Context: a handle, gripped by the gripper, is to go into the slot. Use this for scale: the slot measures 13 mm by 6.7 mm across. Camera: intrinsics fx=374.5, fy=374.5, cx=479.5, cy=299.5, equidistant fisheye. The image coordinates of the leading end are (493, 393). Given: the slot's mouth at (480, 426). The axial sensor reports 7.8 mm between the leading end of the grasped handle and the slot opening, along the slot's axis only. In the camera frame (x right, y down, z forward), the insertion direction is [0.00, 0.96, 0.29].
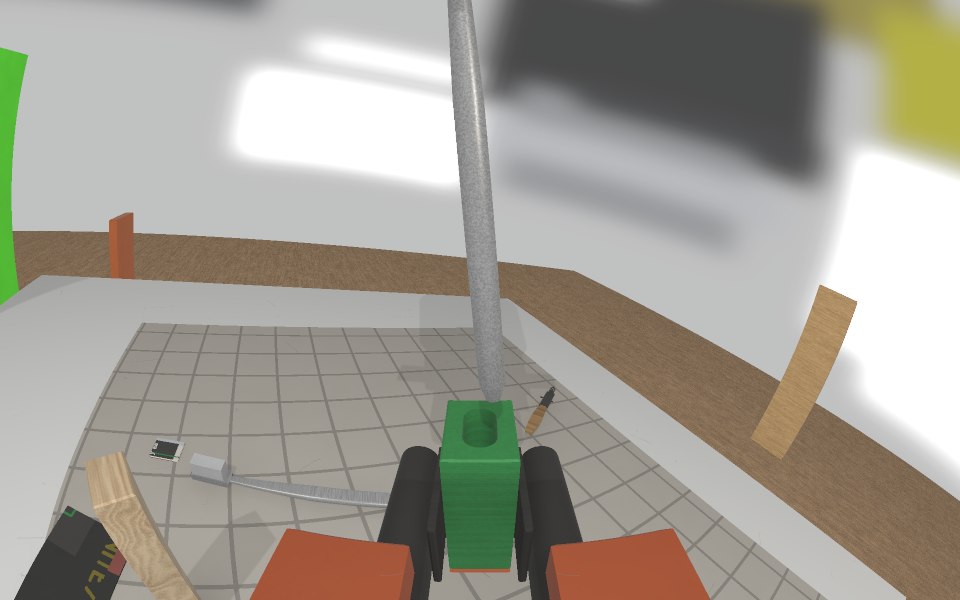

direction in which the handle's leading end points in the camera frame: [0.08, 0.95, 0.30]
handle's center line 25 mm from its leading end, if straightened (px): (495, 258)
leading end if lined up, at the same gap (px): (480, 393)
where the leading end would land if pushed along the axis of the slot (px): (492, 426)
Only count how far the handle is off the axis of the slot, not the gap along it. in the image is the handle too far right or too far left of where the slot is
too far right
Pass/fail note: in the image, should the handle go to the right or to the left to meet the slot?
To the left
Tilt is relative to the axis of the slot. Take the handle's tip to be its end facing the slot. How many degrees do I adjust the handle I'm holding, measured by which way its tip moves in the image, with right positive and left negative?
-5°
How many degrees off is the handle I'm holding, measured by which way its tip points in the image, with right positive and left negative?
5°
